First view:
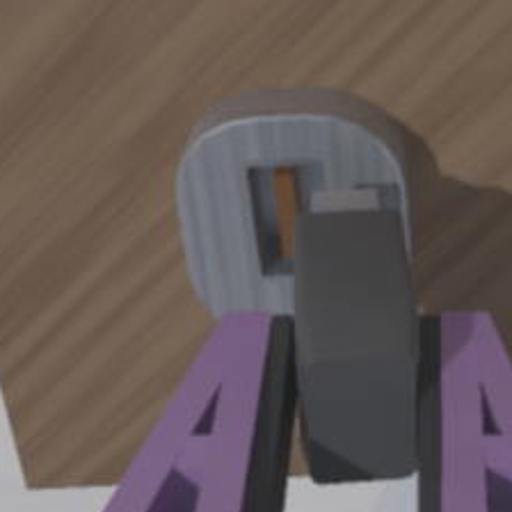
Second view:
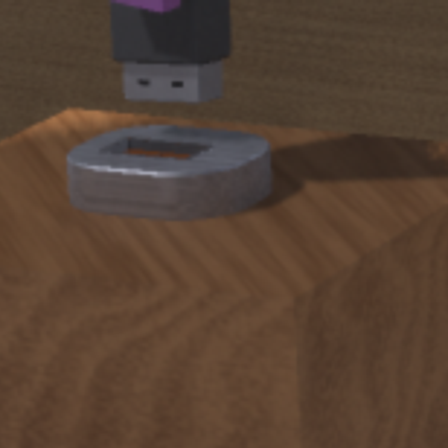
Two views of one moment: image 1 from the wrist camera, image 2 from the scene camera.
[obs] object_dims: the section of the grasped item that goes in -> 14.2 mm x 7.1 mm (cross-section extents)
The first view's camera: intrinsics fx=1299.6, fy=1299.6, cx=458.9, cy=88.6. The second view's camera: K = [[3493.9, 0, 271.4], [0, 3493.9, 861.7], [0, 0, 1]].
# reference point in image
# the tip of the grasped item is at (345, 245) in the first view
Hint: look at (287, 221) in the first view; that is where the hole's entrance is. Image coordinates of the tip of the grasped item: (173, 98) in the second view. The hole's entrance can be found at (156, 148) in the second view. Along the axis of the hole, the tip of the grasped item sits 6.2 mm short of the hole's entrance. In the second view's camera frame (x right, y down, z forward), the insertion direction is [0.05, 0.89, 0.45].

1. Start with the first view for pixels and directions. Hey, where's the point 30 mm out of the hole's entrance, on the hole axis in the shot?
(255, 394)

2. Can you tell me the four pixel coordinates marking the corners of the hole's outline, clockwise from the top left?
(245, 167), (314, 163), (326, 273), (261, 276)

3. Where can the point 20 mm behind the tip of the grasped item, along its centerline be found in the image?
(355, 352)

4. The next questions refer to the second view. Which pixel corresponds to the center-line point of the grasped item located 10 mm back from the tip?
(171, 34)

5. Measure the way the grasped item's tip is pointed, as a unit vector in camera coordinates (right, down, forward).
[0.03, 0.94, 0.34]

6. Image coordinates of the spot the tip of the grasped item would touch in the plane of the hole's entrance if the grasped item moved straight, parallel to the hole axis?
(176, 137)

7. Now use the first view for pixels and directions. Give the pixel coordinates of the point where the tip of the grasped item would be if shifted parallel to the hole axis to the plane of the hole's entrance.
(348, 215)

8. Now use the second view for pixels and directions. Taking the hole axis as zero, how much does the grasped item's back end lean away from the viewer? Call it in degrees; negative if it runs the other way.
+6.7

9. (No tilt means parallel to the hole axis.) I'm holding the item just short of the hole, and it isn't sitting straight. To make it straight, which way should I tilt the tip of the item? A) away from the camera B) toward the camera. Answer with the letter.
A

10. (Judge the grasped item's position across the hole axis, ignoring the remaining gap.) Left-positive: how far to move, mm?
3.3 mm

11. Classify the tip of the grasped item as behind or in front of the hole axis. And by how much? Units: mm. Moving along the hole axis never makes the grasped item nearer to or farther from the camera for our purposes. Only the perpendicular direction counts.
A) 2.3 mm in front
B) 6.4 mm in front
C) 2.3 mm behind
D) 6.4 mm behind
D

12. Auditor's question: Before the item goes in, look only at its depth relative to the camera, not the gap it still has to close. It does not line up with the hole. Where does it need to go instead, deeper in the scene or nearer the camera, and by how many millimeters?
Nearer the camera, 6.4 mm

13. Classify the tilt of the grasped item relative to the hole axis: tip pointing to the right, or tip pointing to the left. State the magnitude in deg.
1.3° left

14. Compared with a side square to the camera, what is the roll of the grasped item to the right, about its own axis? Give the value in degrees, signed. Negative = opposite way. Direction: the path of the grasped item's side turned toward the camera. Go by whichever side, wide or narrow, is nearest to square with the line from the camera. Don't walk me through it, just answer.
-34.1

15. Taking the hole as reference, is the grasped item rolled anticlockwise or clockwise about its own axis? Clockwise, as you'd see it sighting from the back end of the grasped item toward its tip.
Clockwise

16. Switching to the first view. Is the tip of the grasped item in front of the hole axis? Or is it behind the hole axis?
In front
